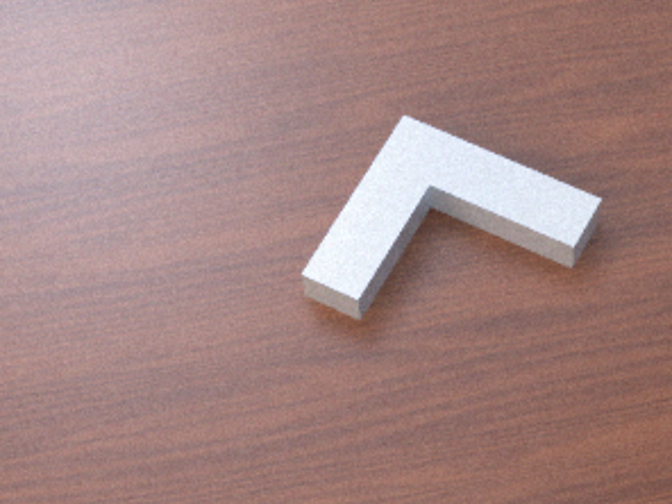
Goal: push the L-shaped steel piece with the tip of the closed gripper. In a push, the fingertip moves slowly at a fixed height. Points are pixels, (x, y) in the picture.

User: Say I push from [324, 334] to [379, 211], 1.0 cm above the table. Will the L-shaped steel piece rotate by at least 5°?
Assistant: Yes
